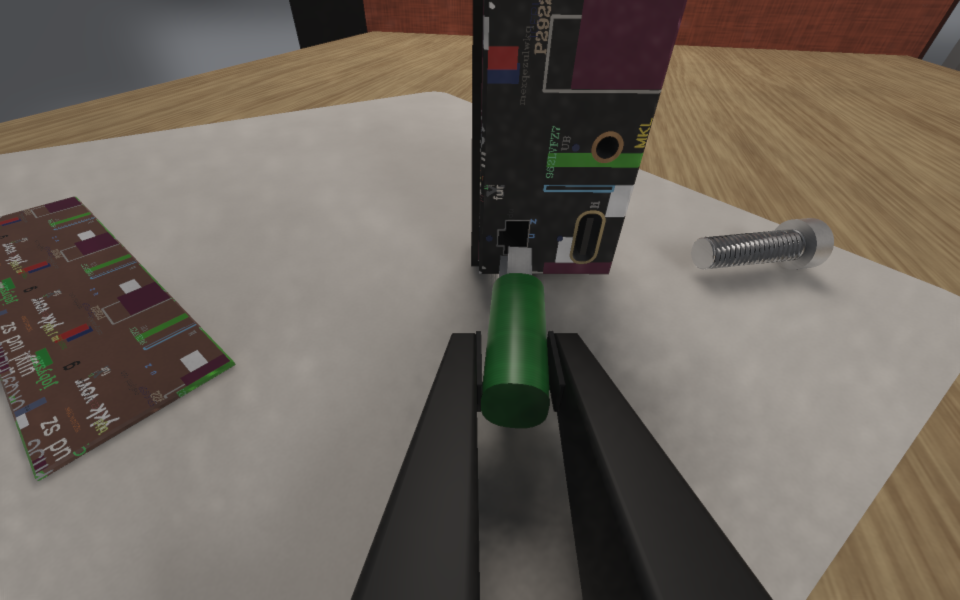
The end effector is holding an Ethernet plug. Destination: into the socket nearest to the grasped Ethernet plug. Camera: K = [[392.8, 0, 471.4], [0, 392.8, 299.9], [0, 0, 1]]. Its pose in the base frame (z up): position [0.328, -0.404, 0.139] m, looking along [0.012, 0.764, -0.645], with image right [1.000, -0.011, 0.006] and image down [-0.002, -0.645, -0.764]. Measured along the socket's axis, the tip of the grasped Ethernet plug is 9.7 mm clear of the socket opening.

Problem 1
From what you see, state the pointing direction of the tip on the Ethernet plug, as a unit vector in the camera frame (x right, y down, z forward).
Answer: [0.11, -0.64, 0.76]
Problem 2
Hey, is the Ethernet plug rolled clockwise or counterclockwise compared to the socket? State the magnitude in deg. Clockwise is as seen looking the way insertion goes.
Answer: 0°
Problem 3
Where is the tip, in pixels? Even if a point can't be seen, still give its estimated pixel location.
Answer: [518, 263]
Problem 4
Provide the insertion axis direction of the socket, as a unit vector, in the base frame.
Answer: [0.01, 1.00, 0.00]
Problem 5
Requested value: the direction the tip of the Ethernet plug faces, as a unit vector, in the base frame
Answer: [0.12, 0.99, 0.00]
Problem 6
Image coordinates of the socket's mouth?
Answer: [516, 238]
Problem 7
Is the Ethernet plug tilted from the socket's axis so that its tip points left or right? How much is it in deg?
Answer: right, 6°
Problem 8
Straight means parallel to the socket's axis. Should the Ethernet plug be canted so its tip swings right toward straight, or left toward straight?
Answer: Left
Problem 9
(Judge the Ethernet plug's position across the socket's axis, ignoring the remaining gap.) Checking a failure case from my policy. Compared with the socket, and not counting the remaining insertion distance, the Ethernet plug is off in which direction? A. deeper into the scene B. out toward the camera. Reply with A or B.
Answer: A
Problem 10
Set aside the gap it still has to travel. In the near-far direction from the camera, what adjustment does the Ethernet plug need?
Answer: Move it nearer the camera.
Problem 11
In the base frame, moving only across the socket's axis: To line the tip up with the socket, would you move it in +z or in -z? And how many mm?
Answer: +z, 2.9 mm
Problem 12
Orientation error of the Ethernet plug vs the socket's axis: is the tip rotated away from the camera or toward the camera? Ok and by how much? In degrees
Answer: away, 1°
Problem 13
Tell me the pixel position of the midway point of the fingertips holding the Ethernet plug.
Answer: [513, 344]
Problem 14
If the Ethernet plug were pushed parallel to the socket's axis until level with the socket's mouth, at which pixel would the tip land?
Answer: [515, 245]
